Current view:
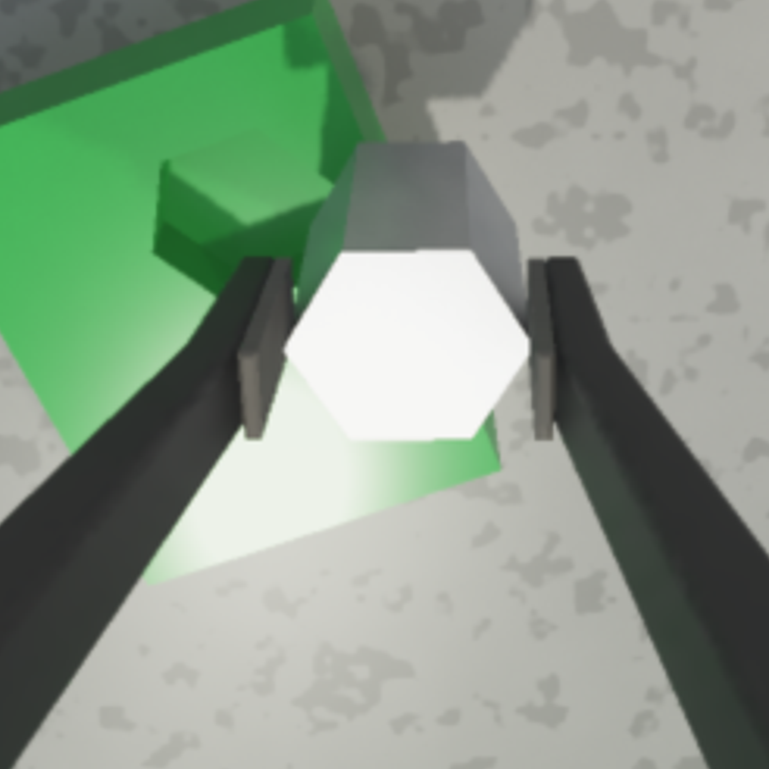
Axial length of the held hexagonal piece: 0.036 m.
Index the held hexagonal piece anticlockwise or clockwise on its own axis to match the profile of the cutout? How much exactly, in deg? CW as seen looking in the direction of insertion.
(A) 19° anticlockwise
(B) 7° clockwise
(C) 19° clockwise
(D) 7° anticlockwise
A
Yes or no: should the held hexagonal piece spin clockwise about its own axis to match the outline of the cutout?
no
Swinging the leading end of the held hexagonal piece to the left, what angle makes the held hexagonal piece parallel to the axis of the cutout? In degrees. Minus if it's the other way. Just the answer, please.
2
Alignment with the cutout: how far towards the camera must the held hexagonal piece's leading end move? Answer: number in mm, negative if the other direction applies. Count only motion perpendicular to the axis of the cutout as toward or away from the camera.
-5.7
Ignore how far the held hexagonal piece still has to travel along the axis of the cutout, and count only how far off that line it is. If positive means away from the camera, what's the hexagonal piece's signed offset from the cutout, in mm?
-5.7 mm
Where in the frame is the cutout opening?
(244,221)
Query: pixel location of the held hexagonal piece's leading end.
(413,225)
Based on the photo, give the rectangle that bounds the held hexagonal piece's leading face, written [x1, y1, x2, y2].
[316, 141, 510, 303]
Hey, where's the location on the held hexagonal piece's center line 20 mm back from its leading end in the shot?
(411,288)
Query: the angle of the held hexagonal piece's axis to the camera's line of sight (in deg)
25
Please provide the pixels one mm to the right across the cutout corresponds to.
6.7
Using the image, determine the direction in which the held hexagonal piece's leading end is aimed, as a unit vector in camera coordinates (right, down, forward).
[-0.03, -0.43, 0.90]
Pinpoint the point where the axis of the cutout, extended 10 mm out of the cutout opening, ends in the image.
(237,249)
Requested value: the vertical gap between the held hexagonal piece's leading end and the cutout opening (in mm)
7.6
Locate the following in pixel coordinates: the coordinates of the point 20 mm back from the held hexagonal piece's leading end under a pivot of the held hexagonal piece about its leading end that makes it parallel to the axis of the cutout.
(416,287)
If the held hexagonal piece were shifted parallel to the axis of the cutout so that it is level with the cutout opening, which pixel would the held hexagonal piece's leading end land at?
(412,204)
